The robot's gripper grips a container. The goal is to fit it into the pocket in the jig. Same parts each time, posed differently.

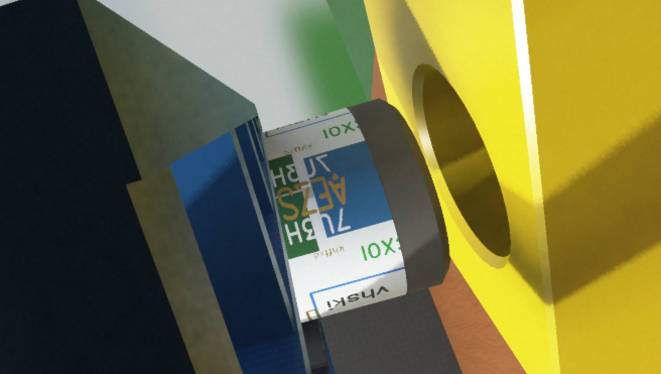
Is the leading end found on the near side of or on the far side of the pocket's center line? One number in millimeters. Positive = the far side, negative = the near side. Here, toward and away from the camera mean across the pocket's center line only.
-2.2
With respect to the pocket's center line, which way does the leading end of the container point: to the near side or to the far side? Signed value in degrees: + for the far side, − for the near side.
+1
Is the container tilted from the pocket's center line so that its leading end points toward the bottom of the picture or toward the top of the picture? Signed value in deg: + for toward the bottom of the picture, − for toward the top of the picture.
+2
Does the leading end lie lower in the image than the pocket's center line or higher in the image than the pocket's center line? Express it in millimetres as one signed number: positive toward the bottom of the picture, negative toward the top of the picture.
+2.0
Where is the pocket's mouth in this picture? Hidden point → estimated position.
(453, 164)
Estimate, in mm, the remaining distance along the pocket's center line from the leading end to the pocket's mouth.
10.9 mm

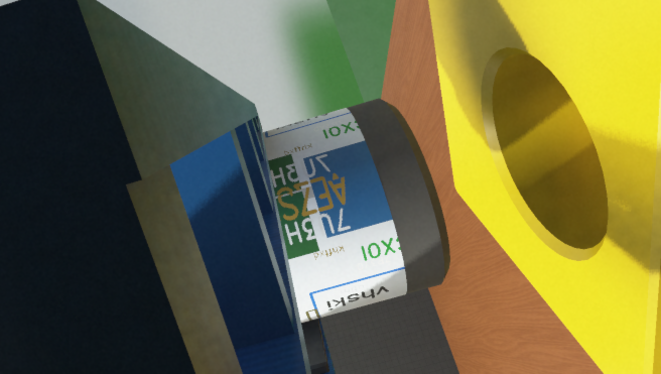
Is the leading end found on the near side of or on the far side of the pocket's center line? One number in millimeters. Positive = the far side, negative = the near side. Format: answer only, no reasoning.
0.0
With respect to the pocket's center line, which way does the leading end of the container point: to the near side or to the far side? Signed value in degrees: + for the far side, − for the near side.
0
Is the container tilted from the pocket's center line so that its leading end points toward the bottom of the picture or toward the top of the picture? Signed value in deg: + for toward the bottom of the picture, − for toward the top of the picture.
0
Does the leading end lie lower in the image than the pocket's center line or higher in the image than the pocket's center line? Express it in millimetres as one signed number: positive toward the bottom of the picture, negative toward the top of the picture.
0.0
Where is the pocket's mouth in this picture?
(532, 152)
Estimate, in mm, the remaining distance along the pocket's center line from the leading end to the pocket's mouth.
27.5 mm

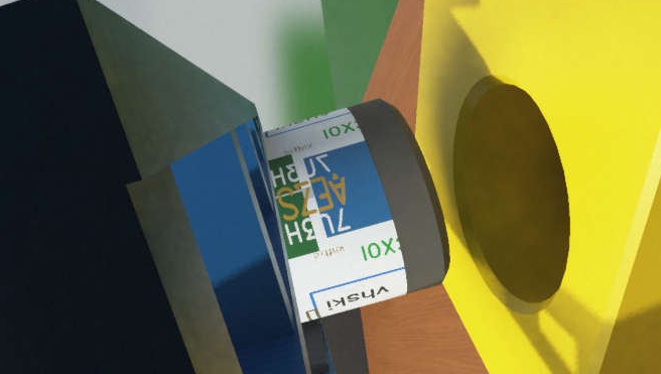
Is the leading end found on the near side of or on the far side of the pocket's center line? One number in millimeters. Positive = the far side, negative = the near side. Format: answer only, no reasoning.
+9.1
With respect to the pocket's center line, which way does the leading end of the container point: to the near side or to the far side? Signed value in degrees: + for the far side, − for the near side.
-5
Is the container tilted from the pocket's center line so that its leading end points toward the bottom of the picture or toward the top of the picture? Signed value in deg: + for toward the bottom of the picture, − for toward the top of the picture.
-12
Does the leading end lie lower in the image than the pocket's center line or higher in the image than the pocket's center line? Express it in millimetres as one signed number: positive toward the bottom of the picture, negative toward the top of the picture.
-2.4
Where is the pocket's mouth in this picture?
(498, 191)
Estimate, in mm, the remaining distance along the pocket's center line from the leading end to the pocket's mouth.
14.9 mm

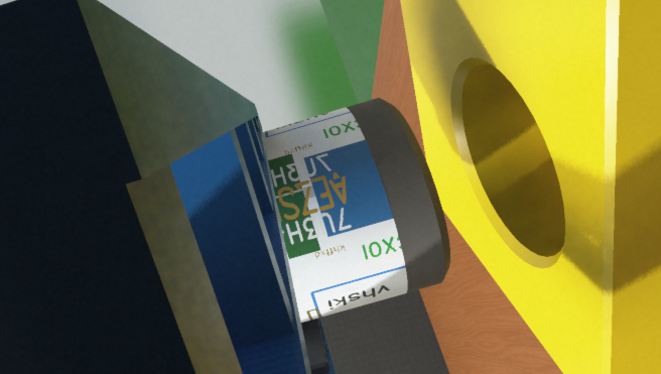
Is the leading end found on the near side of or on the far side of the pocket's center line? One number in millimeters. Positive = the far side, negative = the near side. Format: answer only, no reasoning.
-0.5
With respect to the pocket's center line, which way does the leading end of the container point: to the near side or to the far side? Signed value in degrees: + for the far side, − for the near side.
0
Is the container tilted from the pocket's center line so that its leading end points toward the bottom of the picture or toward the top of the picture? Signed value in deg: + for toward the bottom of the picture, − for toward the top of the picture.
0
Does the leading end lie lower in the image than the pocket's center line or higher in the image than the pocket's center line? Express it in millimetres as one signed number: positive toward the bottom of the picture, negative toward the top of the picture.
0.0
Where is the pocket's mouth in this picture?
(498, 161)
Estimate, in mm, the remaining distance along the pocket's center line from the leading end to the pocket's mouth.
20.0 mm

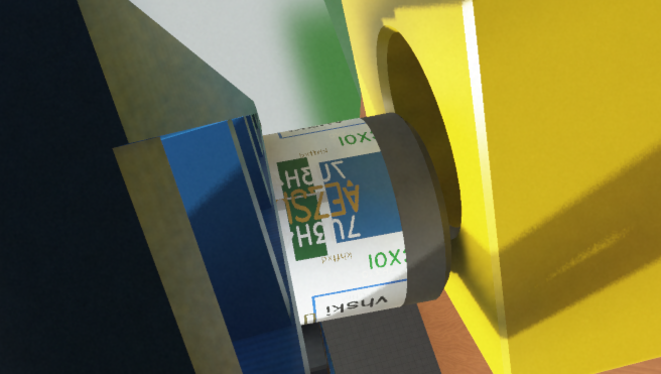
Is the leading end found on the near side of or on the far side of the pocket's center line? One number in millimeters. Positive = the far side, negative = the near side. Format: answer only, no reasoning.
+6.7
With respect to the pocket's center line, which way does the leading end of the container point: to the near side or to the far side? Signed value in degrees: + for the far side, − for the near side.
+5
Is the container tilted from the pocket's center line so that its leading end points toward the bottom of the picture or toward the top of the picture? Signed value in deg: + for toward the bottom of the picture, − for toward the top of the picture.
+6
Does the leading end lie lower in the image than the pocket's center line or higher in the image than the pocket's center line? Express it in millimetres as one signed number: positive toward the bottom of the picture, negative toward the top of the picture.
+15.4
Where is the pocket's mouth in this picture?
(413, 131)
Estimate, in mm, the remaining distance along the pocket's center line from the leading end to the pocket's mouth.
3.1 mm

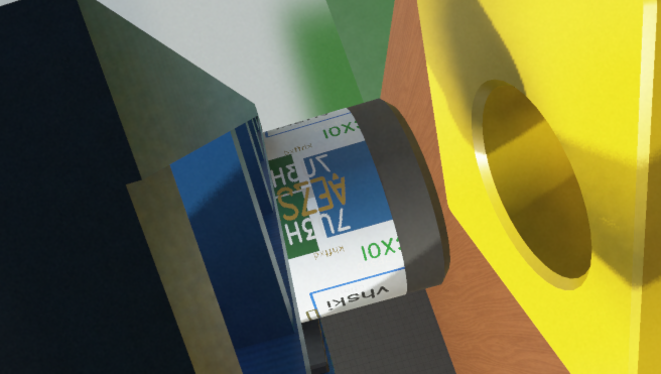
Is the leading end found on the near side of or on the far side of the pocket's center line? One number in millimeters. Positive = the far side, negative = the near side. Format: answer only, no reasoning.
-2.9
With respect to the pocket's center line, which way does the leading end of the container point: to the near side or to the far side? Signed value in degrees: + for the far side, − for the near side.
0
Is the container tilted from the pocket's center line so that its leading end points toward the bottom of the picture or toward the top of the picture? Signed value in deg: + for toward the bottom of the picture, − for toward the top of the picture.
0
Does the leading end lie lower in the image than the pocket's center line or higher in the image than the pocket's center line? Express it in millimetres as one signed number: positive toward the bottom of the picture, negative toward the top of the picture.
-5.5
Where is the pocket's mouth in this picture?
(520, 182)
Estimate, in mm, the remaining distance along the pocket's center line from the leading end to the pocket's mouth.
23.8 mm

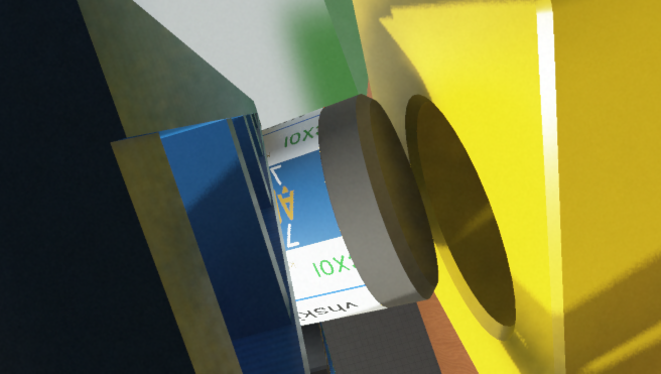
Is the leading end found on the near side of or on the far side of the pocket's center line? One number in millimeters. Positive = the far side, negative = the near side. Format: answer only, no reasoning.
+1.7
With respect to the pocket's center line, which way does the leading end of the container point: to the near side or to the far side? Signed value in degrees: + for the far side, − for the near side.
-19
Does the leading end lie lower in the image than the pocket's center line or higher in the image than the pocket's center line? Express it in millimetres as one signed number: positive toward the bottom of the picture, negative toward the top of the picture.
-6.8
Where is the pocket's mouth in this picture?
(450, 212)
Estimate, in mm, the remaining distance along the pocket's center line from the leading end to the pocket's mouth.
6.5 mm

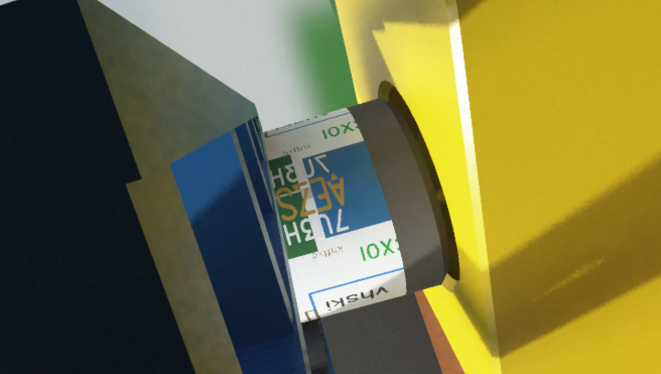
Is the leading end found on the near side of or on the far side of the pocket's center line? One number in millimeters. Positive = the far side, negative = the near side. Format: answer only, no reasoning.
-0.1
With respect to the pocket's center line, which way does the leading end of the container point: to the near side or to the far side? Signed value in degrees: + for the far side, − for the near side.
0
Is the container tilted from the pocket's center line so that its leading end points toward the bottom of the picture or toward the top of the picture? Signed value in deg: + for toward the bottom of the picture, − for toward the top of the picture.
0
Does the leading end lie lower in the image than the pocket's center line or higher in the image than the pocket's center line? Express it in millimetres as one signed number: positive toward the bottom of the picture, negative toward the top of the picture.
+0.7
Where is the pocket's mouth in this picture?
(413, 183)
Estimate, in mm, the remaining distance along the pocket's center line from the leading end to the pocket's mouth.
0.2 mm
